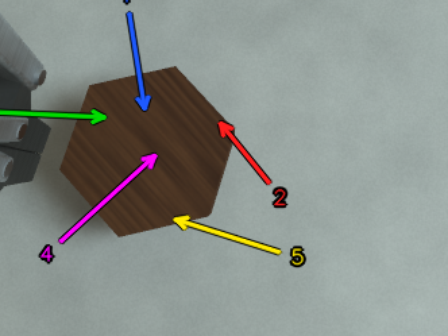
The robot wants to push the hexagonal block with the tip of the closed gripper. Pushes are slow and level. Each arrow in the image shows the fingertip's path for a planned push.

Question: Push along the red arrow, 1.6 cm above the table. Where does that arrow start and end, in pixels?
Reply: From (268, 182) to (220, 123)

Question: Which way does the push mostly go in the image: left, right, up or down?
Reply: up

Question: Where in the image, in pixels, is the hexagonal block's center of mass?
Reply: (153, 152)

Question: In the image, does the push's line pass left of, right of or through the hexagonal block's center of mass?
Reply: Right of it

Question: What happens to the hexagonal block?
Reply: It slides, and turns counterclockwise by about 15° (seen from above).
